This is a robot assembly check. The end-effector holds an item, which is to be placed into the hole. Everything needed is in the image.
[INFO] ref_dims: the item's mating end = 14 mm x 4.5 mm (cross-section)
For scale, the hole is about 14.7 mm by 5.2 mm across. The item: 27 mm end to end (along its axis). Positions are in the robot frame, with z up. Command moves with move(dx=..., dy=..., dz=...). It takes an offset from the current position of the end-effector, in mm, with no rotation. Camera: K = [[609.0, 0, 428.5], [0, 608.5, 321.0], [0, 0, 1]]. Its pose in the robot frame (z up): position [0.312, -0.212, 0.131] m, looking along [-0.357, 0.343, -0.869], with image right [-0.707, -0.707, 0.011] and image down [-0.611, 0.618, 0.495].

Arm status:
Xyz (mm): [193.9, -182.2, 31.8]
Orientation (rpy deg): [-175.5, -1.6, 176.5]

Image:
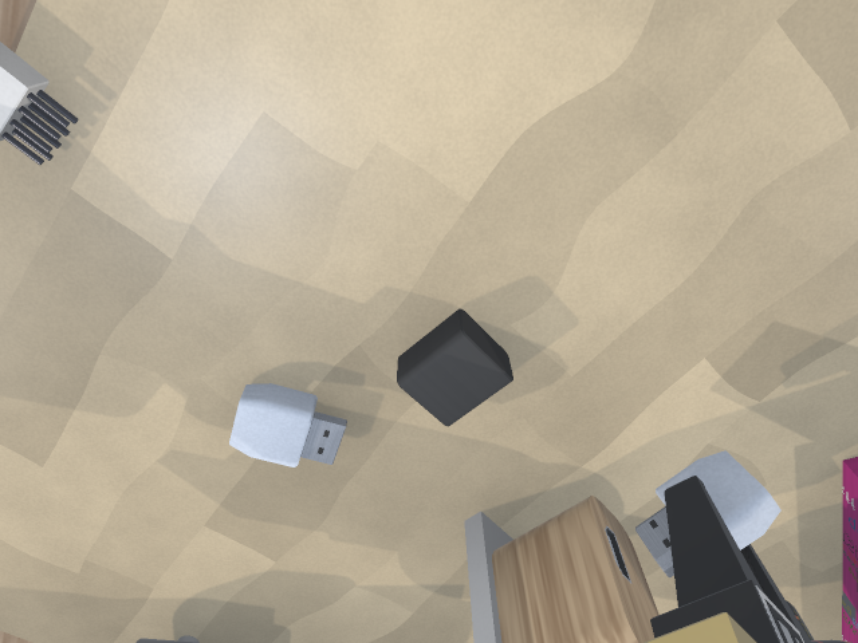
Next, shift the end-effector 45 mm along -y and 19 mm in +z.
move(dx=0.0, dy=-45.0, dz=19.0)
